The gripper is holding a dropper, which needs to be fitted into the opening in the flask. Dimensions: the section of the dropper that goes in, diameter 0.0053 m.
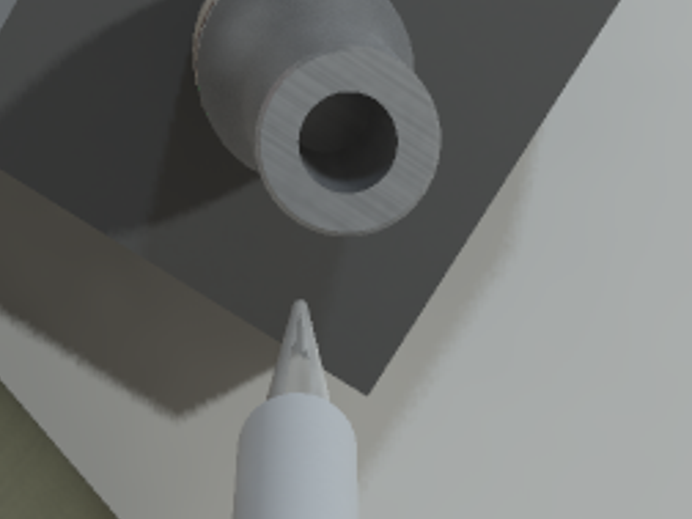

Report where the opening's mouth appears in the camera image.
(348, 142)
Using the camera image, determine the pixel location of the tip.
(300, 307)
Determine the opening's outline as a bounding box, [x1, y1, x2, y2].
[298, 91, 397, 193]
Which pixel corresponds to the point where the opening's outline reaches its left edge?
(298, 143)
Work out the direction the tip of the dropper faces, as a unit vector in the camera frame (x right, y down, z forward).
[0.01, -0.51, 0.86]
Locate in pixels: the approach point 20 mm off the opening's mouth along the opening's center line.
(369, 177)
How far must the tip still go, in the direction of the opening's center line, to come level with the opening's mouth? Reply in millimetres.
Hard to tell from nearly end-on: about 0 to 20 mm. A side view would settle it.
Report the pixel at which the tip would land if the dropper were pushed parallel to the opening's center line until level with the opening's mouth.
(294, 287)
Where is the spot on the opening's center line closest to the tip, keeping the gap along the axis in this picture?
(356, 156)
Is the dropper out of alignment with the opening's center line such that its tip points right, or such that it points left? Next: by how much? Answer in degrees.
Right, 3°
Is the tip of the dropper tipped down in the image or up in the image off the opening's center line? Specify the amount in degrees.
Up, 9°
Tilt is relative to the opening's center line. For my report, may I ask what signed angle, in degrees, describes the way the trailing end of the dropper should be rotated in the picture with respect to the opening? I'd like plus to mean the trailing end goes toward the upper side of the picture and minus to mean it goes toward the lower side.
+9°
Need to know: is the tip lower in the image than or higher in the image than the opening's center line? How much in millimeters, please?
Lower, 10 mm
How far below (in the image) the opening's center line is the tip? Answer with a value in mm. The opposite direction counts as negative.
10
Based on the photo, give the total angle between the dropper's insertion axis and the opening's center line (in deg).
10°
